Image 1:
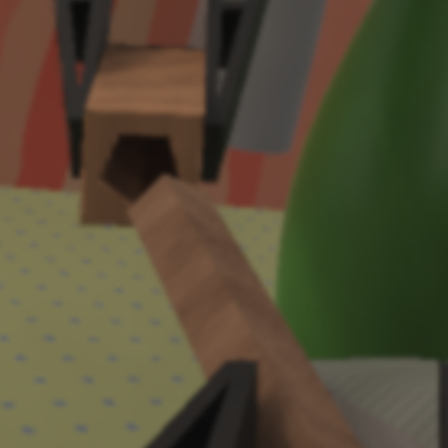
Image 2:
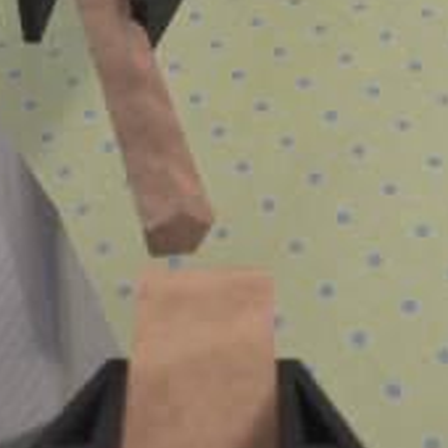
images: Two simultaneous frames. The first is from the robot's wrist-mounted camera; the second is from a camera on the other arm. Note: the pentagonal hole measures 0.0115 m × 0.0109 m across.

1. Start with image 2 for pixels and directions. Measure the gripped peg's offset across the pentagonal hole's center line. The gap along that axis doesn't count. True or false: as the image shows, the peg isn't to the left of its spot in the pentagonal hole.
False
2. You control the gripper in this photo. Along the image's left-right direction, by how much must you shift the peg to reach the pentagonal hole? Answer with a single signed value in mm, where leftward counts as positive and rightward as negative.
-4 mm
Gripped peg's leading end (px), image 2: (178, 235)
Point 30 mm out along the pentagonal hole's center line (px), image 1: (128, 251)
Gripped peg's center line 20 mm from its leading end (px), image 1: (207, 285)
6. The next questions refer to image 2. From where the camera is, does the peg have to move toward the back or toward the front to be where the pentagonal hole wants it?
front
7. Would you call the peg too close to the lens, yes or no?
No
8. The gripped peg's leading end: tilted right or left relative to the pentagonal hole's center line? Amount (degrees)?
16° right
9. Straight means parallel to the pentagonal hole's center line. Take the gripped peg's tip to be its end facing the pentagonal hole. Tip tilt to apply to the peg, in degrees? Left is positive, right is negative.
+16°
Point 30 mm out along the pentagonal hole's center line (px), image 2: (209, 130)
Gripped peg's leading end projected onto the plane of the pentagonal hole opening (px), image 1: (169, 180)
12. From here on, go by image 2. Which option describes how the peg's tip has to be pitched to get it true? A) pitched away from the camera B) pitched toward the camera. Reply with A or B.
A
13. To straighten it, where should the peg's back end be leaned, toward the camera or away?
It should be leaned toward the camera.
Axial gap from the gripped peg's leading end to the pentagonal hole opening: 12 mm
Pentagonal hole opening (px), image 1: (141, 169)
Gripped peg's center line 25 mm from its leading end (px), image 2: (141, 121)
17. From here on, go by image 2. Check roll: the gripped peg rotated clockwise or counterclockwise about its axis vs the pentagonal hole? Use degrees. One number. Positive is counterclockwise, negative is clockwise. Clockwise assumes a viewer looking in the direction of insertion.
-25
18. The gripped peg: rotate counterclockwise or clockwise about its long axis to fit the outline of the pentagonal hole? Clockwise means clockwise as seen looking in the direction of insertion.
Counterclockwise
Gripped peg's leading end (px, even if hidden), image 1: (166, 209)
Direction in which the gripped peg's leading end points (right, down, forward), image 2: [0.28, 0.52, -0.81]
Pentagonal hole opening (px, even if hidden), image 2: (205, 304)
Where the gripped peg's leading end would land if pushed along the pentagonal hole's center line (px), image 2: (175, 310)
